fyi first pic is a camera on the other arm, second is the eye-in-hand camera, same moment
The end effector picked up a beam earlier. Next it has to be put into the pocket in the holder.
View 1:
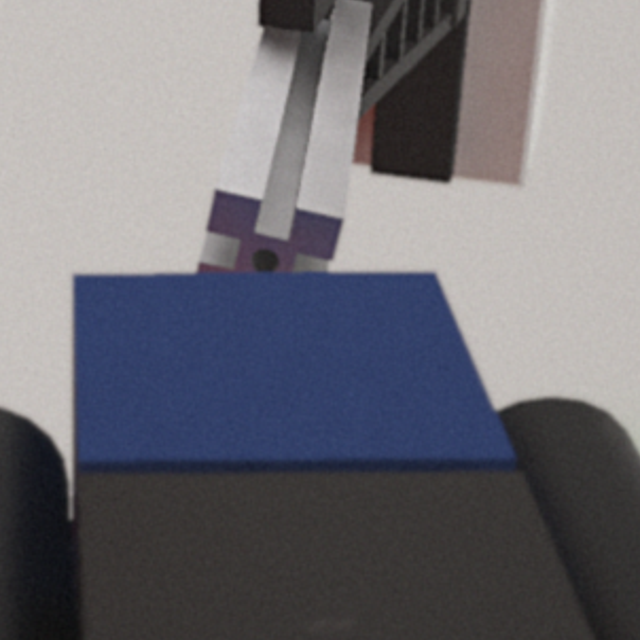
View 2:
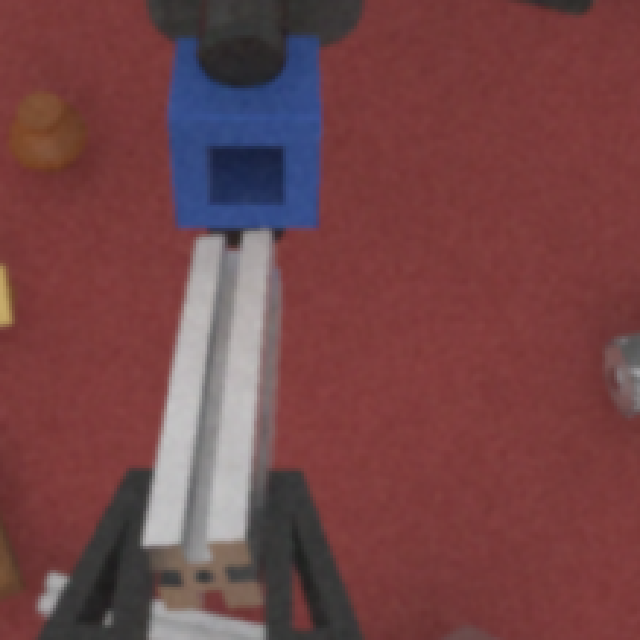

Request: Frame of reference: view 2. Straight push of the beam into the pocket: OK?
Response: No. Tilt the beam's back end 3° to the right and 12° away from the viewer, pivoting on its tip. Turn it 10° clockwise, as seen from its back end. Move the beam 0.4 cm away from the viewer. Then push it straight in.
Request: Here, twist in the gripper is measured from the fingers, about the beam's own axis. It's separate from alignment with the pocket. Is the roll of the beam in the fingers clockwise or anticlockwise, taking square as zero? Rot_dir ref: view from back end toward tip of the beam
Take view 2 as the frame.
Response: Anticlockwise
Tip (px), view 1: (265, 261)
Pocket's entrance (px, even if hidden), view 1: (245, 422)
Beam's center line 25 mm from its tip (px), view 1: (290, 142)
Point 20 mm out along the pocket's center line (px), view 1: (217, 277)
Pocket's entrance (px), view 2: (245, 175)
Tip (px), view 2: (240, 264)
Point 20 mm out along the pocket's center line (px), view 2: (242, 269)
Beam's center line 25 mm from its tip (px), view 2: (226, 381)
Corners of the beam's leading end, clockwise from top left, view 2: (196, 237), (270, 228), (282, 290), (211, 298)
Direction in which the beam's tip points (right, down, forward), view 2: [0.04, -0.50, 0.86]
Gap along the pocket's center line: 2.3 cm
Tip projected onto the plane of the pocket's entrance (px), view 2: (244, 156)
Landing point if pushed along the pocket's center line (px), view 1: (305, 424)
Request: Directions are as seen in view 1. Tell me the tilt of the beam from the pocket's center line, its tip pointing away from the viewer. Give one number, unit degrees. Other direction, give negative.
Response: -5
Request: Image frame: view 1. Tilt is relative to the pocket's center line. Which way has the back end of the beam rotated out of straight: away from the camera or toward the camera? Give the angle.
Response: Away from the camera, 5°
